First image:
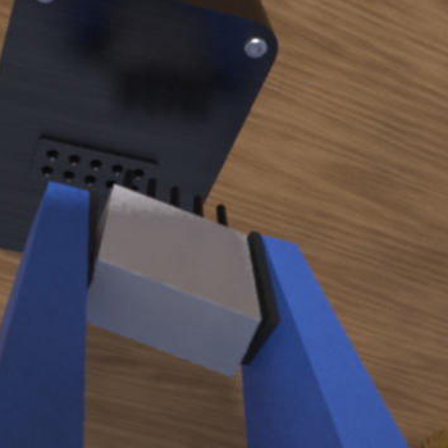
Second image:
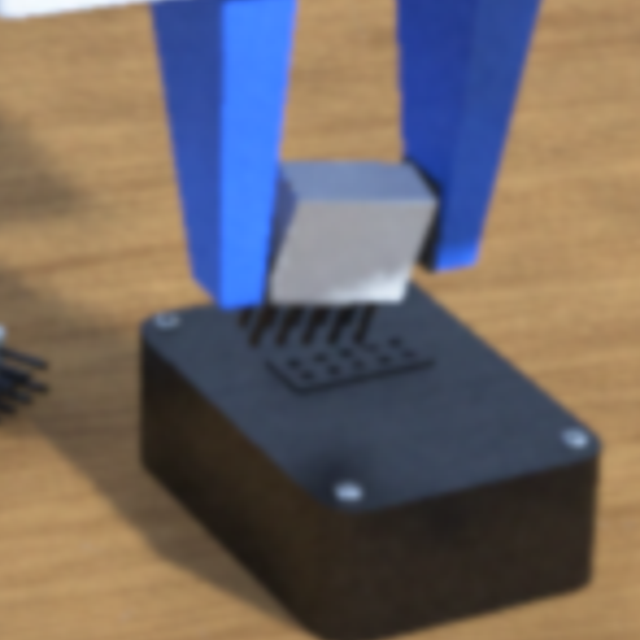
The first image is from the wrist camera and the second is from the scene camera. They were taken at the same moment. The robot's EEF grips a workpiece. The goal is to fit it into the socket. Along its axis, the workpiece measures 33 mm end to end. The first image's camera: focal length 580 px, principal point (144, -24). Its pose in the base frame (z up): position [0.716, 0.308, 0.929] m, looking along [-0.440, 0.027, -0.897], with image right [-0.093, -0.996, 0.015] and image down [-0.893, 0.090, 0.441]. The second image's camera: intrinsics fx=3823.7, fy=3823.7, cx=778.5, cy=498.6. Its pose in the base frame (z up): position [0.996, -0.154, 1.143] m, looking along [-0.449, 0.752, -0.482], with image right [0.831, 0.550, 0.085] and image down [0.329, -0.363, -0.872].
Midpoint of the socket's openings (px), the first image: (92, 172)
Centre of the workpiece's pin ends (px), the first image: (170, 201)
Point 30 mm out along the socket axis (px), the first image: (82, 294)
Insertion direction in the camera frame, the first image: [-0.02, -0.44, 0.90]
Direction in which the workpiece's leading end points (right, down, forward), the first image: [0.06, -0.16, 0.98]
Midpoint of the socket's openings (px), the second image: (351, 358)
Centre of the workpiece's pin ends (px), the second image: (300, 333)
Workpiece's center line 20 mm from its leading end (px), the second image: (333, 242)
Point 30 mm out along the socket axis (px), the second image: (357, 205)
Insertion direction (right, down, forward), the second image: [-0.08, 0.87, 0.48]
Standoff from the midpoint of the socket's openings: 12.1 mm
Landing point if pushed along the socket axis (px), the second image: (298, 395)
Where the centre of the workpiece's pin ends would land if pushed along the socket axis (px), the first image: (167, 159)
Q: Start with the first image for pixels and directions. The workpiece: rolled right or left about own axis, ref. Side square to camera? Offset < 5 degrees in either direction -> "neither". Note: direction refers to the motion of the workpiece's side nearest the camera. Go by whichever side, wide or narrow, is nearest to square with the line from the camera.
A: Right
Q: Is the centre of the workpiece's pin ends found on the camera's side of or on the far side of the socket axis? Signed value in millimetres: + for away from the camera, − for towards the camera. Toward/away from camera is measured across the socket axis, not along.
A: -4.1
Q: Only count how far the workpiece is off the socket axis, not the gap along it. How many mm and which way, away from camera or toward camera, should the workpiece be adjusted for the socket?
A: 4.1 mm away from the camera.
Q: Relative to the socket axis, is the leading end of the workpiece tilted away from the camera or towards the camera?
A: Away
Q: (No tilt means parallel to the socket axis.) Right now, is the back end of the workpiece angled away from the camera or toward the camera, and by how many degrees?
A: Toward the camera, 16.7 degrees
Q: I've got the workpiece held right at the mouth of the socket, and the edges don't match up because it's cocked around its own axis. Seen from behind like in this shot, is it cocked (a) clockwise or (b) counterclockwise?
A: a
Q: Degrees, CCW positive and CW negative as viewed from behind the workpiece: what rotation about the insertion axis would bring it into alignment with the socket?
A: 2.6°
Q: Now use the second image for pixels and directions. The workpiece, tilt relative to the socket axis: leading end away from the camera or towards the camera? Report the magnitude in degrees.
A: 8.5 degrees away
